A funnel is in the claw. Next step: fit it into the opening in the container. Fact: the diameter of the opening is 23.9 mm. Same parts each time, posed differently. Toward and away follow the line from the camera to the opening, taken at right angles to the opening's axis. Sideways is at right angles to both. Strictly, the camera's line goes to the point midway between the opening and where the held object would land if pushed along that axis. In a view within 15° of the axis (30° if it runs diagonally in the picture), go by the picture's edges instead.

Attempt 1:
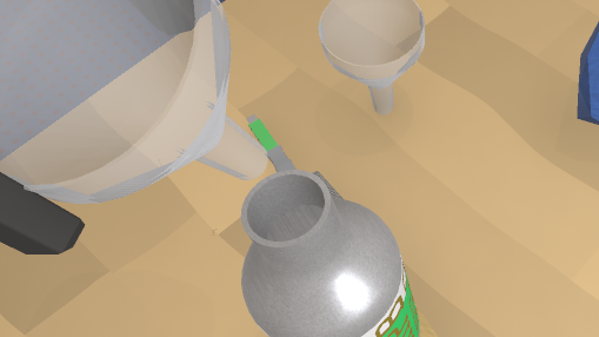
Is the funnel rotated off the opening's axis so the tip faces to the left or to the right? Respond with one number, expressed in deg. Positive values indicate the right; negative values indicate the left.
14.4

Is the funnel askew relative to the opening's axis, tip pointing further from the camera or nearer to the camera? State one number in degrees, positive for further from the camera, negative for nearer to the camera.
13.2

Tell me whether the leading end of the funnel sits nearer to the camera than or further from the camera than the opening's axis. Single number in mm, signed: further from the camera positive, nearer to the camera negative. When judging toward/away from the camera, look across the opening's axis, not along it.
6.4

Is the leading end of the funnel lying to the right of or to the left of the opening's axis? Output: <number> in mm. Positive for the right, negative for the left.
-2.4
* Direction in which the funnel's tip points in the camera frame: [0.17, 0.20, 0.97]

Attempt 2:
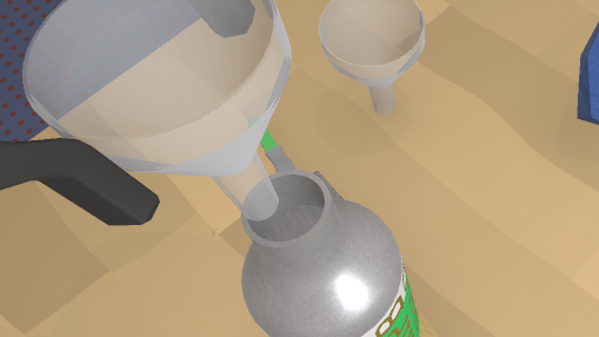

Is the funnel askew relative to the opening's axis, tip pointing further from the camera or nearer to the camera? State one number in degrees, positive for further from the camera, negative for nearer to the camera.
2.2

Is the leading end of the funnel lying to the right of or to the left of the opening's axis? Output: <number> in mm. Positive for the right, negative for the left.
-6.0
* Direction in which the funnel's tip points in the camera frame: [0.06, 0.48, 0.88]

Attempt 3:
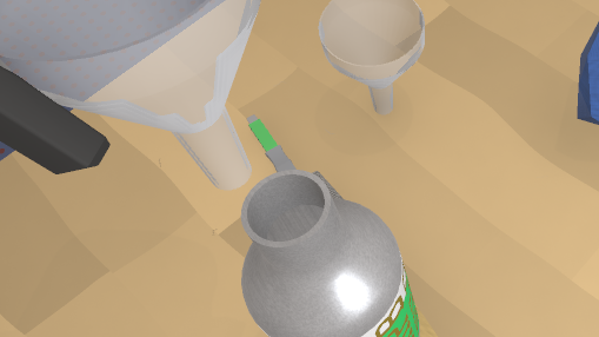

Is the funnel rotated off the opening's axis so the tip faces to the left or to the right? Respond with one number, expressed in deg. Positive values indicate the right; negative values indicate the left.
-1.8

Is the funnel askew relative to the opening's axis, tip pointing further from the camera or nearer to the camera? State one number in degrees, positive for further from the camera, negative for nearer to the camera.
1.8

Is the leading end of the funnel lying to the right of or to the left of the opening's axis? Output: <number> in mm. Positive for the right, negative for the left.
-8.0
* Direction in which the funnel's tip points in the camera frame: [0.04, 0.50, 0.86]

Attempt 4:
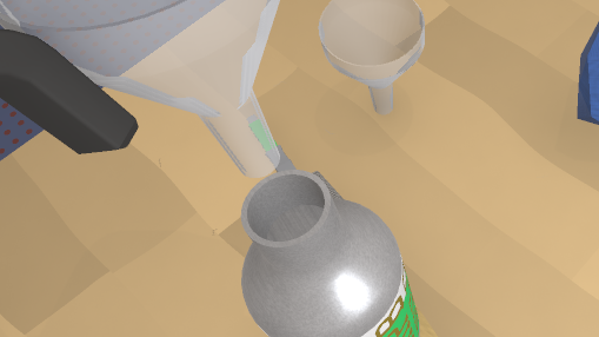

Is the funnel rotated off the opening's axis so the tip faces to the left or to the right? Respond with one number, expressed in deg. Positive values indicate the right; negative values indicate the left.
0.0

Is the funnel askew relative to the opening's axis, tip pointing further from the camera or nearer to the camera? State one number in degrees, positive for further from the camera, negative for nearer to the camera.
0.0

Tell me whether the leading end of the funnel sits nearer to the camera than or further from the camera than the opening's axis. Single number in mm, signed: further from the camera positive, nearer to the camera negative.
0.0

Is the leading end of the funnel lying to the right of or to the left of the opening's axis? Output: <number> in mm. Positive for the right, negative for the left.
0.0
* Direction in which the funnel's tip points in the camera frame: [0.08, 0.51, 0.86]

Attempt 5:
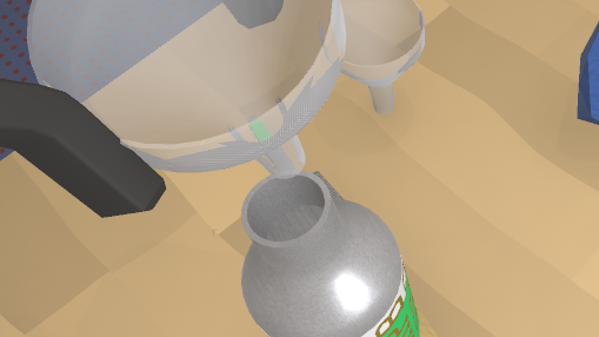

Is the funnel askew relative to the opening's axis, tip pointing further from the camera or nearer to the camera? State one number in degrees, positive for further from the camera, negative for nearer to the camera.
14.5

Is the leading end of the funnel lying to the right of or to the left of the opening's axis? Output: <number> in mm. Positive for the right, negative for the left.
6.2
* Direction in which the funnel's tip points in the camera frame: [0.00, 0.28, 0.96]

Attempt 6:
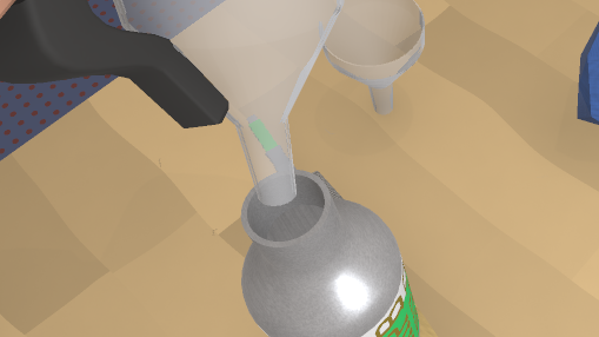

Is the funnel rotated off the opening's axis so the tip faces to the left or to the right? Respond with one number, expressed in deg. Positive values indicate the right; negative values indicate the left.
-14.1

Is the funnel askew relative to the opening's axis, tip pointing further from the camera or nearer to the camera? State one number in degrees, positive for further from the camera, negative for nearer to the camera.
-14.6

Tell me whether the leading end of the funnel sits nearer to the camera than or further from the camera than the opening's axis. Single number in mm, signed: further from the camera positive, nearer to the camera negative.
2.2

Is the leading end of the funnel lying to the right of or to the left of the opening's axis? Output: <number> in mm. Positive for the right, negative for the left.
-0.3
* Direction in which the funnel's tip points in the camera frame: [0.00, 0.77, 0.64]
